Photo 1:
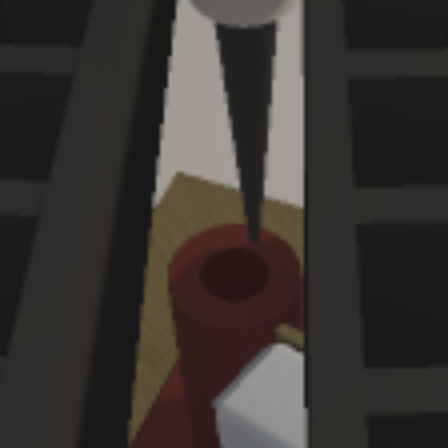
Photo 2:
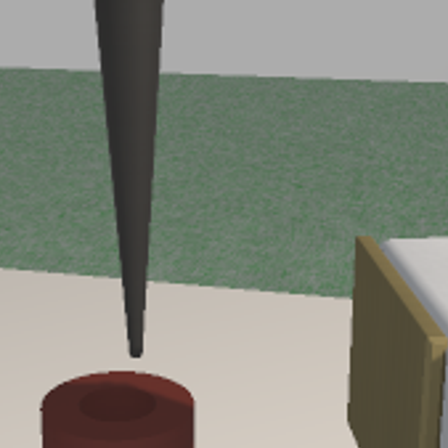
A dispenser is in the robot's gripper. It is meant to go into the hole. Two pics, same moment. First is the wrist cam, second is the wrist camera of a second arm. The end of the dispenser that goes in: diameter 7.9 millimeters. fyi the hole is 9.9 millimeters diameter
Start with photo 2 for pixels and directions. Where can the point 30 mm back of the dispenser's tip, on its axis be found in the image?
(131, 110)

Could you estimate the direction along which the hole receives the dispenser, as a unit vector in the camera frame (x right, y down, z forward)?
[0.02, 0.92, 0.39]

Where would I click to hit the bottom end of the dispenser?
(135, 355)

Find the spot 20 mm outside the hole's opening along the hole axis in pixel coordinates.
(113, 253)

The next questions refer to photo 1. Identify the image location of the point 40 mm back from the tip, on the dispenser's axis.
(246, 26)

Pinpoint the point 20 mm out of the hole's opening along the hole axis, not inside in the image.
(228, 185)

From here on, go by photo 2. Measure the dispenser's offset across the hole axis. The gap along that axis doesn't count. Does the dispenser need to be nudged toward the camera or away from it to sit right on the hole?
Away from it

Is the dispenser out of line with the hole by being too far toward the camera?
Yes

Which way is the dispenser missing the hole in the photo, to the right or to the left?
It's missing it to the right.

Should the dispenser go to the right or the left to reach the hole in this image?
The left

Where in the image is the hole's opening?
(117, 403)

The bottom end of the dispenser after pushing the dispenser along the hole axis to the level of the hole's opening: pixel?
(137, 410)

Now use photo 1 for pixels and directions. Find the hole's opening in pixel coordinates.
(234, 274)

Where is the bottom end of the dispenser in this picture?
(254, 238)

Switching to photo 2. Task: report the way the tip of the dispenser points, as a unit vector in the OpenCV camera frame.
[0.02, 0.92, 0.39]

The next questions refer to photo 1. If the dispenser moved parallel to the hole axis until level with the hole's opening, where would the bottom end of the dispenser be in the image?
(255, 270)

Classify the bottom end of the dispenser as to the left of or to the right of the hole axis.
Right

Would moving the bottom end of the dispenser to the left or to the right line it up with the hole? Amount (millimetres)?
Left, 3 mm
